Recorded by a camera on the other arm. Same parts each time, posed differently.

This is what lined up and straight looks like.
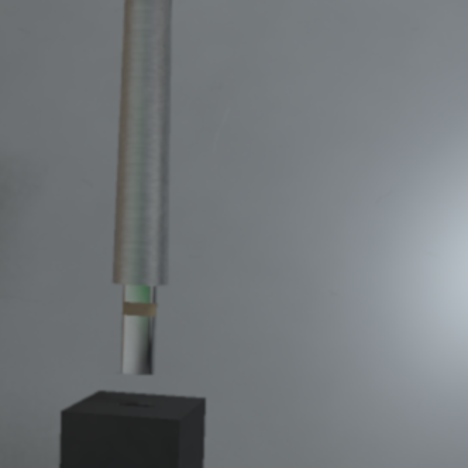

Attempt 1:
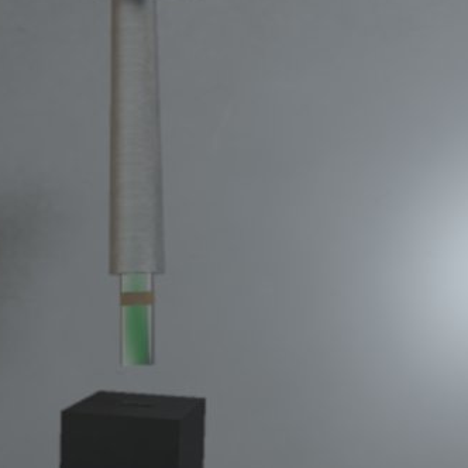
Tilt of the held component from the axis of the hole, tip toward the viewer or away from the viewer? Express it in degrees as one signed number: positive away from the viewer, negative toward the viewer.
-9

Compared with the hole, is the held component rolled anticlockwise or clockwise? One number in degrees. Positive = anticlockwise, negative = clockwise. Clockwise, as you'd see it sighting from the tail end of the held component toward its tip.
1

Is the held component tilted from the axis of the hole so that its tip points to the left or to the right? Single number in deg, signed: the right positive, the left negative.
2

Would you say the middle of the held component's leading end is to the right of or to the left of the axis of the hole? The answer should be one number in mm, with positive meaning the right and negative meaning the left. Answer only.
0.0

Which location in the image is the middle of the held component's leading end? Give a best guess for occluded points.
(138, 365)

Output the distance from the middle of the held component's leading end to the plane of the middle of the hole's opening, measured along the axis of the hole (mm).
5.9 mm

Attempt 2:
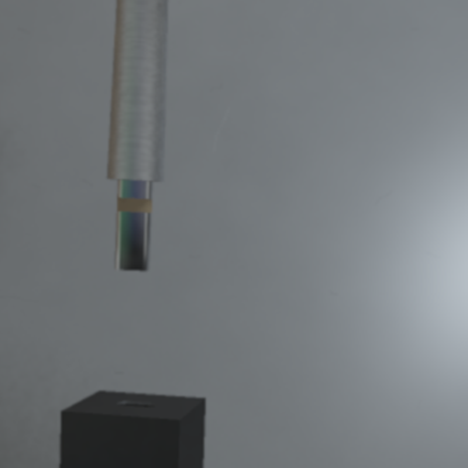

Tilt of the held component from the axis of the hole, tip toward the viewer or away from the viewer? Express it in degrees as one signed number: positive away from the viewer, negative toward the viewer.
0

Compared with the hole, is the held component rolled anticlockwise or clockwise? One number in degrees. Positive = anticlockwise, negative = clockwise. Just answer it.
12

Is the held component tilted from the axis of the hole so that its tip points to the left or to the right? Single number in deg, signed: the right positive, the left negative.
-1

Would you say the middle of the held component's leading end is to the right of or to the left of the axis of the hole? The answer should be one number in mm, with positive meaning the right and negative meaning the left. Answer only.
-1.2

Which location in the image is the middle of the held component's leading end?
(132, 270)

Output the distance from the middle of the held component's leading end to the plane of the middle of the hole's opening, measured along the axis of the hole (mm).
18.9 mm

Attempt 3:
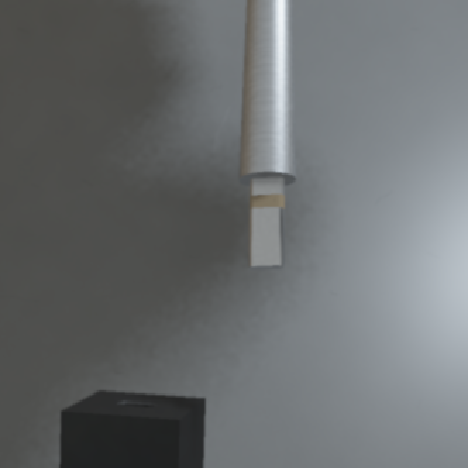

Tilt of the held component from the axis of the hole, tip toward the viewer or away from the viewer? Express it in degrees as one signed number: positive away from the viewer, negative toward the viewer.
-21

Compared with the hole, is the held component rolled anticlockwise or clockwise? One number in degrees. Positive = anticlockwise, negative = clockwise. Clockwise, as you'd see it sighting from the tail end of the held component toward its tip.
0

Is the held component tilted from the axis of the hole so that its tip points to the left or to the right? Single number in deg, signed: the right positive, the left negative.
0

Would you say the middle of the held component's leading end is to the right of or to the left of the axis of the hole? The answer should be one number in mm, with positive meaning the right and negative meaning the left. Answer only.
17.1

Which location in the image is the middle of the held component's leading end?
(266, 267)

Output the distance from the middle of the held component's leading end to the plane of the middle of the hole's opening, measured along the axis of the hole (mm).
20.4 mm

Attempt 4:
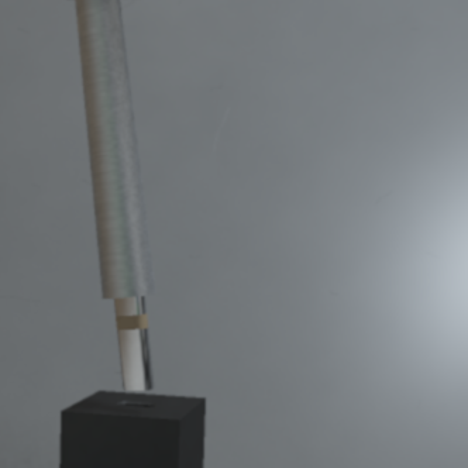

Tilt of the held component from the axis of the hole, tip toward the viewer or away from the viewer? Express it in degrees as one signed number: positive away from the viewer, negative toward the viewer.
-3

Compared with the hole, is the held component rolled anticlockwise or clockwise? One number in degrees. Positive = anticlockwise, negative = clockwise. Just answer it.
-20

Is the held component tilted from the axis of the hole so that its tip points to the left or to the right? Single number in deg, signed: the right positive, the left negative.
8

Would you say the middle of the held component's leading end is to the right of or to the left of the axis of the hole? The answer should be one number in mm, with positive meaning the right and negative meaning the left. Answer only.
0.2

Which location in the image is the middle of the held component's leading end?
(139, 389)

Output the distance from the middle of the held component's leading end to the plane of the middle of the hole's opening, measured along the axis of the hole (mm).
3.2 mm

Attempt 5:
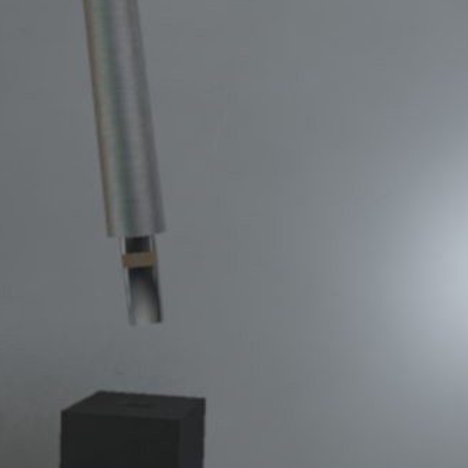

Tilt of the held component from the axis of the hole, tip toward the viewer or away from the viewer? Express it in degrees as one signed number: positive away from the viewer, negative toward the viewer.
8

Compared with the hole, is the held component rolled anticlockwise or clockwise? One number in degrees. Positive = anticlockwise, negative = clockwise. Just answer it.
15

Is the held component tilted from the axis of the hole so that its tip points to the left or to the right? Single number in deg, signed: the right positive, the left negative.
8

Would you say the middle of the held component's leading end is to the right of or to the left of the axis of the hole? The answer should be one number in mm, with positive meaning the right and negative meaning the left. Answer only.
1.1

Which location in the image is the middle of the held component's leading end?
(147, 322)

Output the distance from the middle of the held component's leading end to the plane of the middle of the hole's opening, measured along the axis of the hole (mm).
11.8 mm

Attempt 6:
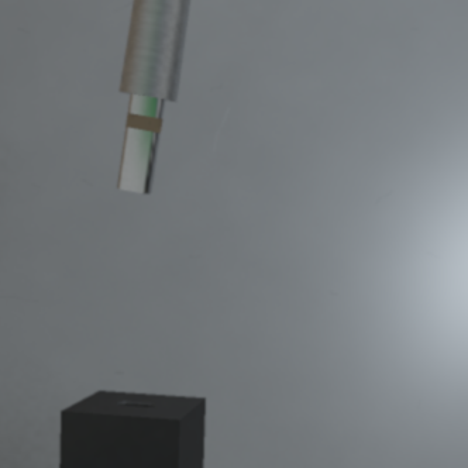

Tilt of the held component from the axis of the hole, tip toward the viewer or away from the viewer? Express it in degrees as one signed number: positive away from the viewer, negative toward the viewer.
6

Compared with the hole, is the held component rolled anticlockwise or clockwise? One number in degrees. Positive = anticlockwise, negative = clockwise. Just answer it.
-4

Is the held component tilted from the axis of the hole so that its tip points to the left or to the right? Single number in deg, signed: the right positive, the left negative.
-7

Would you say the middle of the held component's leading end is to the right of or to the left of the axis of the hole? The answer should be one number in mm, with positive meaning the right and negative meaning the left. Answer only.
-1.2

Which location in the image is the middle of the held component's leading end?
(134, 191)

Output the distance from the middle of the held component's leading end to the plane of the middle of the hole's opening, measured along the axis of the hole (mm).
30.0 mm

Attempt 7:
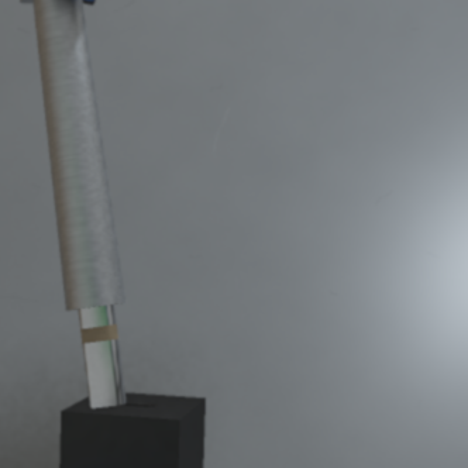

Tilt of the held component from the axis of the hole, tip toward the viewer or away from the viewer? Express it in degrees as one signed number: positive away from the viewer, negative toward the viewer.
-7

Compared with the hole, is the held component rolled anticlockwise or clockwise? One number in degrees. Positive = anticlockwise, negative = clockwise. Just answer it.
-4

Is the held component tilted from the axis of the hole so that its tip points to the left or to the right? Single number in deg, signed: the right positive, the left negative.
9

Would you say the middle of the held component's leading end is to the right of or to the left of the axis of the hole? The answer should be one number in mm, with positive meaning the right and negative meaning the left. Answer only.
-3.7

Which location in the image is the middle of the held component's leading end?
(108, 405)

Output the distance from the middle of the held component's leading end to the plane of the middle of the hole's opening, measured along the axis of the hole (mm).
2.3 mm
